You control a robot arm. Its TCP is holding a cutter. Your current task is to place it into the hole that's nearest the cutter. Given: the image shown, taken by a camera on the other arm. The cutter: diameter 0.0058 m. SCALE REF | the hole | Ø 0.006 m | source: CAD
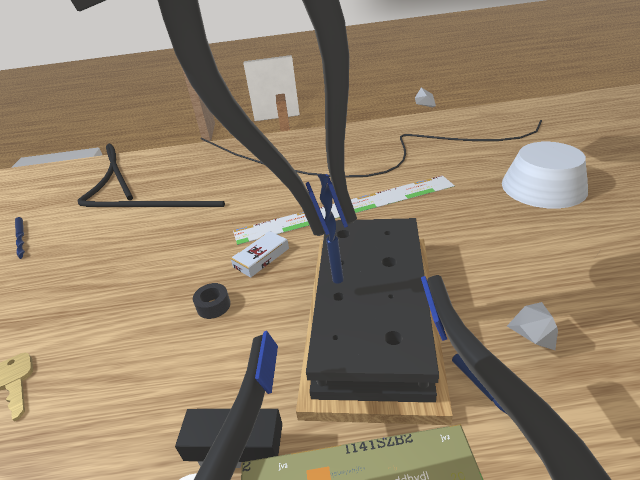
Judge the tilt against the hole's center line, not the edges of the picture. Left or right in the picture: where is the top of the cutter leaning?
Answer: Left
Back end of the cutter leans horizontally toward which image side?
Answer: Left
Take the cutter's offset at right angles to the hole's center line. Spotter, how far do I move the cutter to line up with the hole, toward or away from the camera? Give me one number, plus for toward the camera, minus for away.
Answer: +2 mm
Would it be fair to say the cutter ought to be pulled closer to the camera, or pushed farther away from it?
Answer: pulled
